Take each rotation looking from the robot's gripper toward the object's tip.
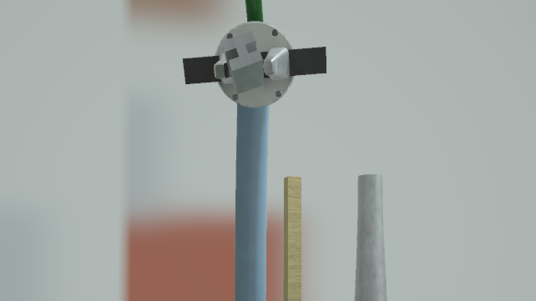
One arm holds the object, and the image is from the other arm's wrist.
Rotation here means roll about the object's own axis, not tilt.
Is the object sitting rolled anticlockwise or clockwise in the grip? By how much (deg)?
16.5° clockwise
